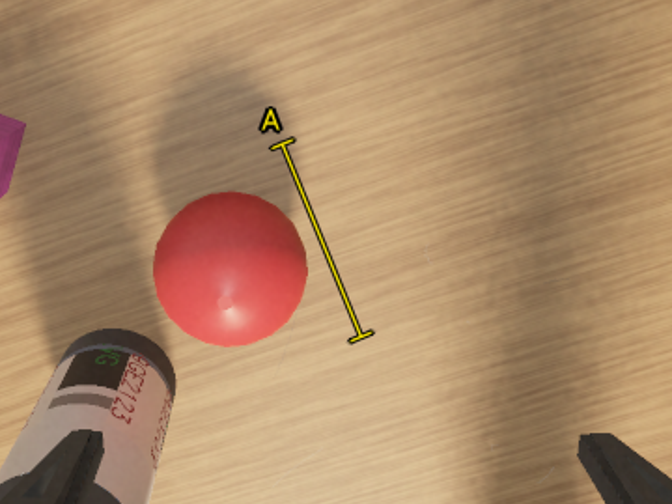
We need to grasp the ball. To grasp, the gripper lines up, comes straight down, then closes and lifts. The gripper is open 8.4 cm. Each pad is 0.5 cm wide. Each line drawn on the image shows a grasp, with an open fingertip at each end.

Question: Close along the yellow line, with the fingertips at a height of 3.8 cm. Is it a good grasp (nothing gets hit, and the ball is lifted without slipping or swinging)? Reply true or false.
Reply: false
